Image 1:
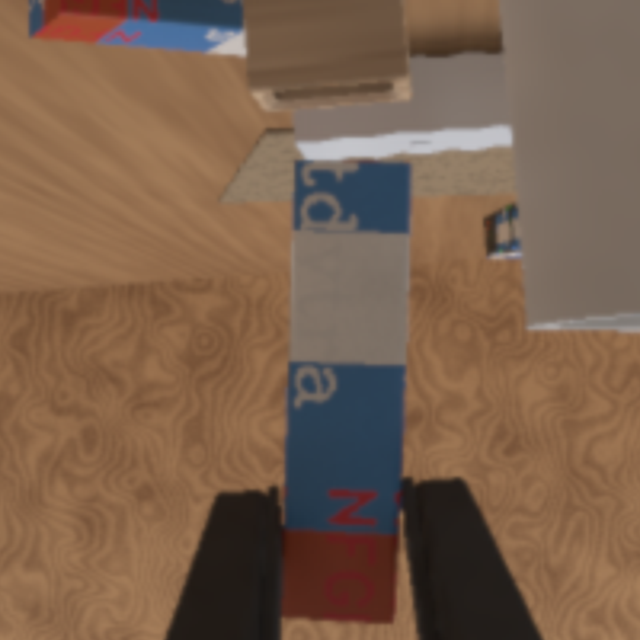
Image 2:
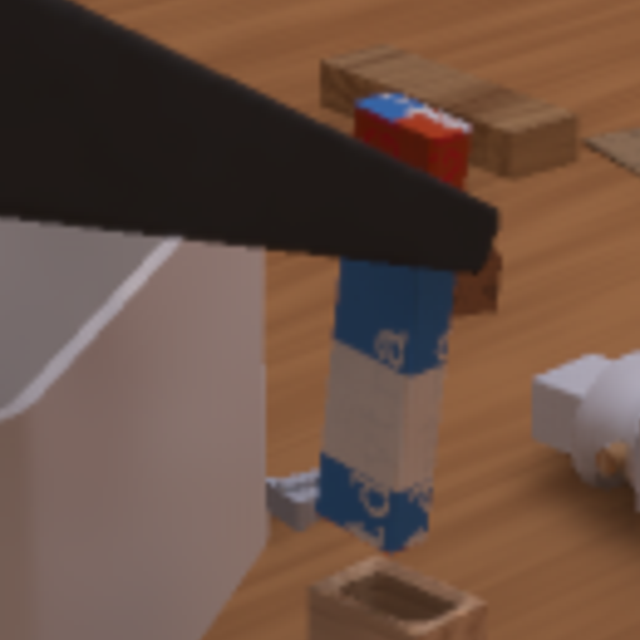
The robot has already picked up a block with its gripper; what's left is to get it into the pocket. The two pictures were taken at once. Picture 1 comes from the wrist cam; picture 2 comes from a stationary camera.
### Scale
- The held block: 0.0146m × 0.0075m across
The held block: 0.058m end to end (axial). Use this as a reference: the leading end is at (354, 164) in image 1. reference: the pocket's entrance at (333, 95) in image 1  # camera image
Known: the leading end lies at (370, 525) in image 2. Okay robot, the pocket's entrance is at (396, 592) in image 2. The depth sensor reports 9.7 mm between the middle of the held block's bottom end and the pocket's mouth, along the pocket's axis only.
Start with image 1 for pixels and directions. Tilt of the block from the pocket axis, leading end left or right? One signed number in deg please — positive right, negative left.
5.5

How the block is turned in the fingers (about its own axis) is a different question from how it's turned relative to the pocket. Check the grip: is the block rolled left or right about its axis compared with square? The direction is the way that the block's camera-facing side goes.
left

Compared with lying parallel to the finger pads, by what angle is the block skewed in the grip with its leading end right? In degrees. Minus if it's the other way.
5.4

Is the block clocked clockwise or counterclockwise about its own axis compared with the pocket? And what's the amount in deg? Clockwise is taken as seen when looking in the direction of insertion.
0.2° counterclockwise

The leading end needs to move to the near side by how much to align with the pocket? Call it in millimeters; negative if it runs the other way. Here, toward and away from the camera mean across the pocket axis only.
-2.7

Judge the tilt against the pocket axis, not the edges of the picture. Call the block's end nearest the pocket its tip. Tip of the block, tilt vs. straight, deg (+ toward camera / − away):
3.1°
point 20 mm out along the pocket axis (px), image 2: (395, 452)
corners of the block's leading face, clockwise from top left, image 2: (311, 511), (351, 496), (429, 539), (389, 555)
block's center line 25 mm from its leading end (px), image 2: (388, 352)
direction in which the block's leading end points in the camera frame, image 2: [-0.10, 0.95, 0.29]
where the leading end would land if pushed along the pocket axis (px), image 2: (371, 593)
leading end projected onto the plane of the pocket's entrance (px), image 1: (348, 90)
